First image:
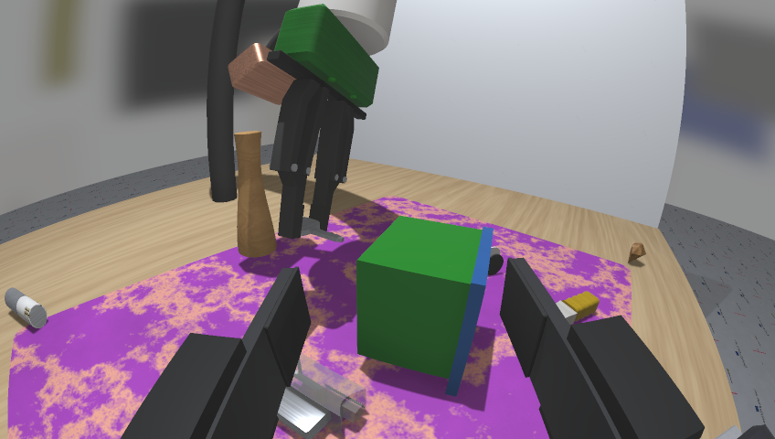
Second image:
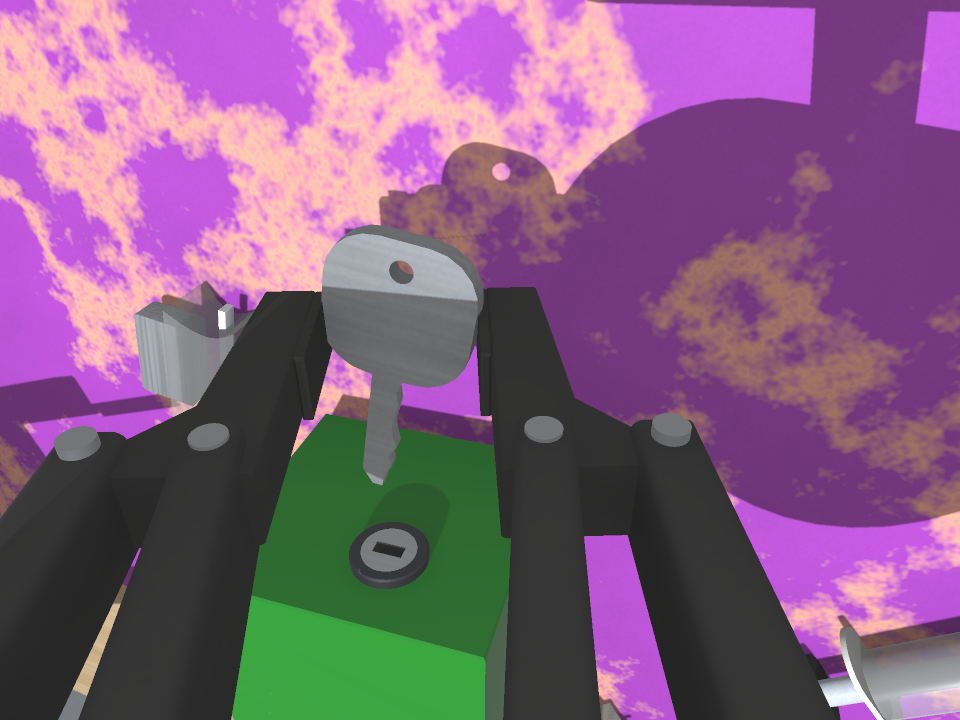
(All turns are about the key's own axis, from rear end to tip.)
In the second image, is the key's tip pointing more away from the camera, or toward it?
away
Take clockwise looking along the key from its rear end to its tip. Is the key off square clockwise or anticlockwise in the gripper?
clockwise
